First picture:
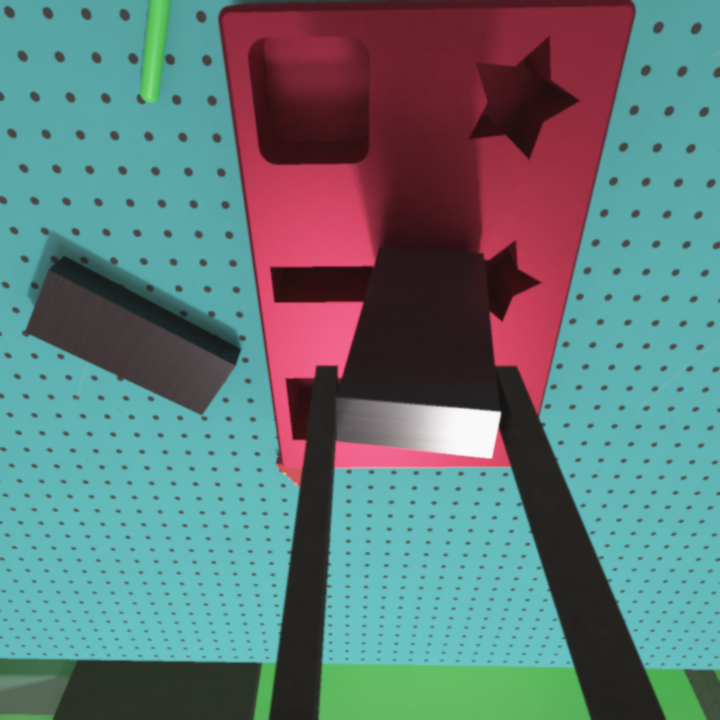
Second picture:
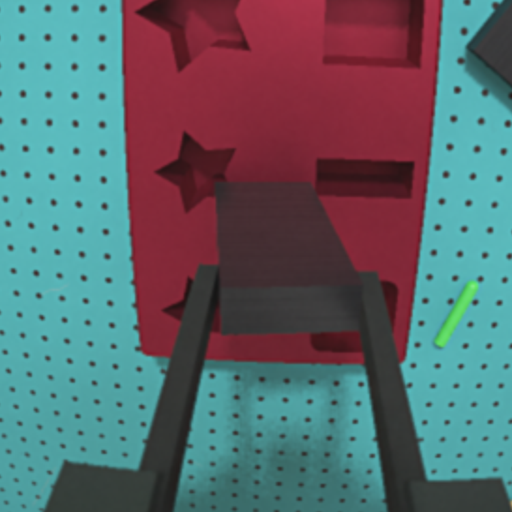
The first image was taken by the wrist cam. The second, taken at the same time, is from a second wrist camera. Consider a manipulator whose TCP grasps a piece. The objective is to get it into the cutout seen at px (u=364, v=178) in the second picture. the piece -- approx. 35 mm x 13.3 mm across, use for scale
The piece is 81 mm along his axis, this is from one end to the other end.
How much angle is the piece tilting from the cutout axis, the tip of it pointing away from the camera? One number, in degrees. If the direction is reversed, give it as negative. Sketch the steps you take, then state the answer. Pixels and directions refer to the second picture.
If it were straight, the piece would be seen about 20° from end-on
It's seen about 21° from end-on
Its back end leans 21 - 20 = 1° farther from the camera, so its tip points closer to the camera
Final answer: -1
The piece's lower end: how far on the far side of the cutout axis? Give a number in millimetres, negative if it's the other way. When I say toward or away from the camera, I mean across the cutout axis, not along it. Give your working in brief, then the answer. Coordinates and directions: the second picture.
The second picture: tip at [262, 198], cutout at [364, 178]
The first picture: tip at [429, 268], cutout at [322, 284]
Let g be the gap along the axis, d the offset away from the second picture's camera, and s the offset to the right in the second picture
s ≈ -38.0 mm
In the second picture it looks -5.0 mm out along the axis: 0.33 g + 0.91 d + 0.24 s = -5.0
In the first picture it looks -11.0 mm out along the axis: 0.46 g - 0.85 d + 0.26 s = -11.0
Solving: g = 3.6 mm, d = 3.2 mm
Final answer: 3.2
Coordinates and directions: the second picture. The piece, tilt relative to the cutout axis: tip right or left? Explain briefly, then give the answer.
Tip at [262, 198]
50 mm back along its center line: [277, 257]
If it were straight, that would be at [253, 257]
The difference has a component of 23.7 px right
At about 3.43 px/mm, that's 23.7 / 3.43 = 6.9 mm
Its back end leans asin(6.9 / 50) = 8° that way, so its tip points left
Final answer: Left
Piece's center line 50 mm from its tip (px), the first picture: [421, 349]
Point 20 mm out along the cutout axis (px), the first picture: [318, 313]
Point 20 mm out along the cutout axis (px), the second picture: [371, 196]
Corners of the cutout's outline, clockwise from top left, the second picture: [316, 157], [414, 161], [411, 198], [314, 195]
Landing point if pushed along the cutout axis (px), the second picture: [262, 195]
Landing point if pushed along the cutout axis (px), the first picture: [428, 263]
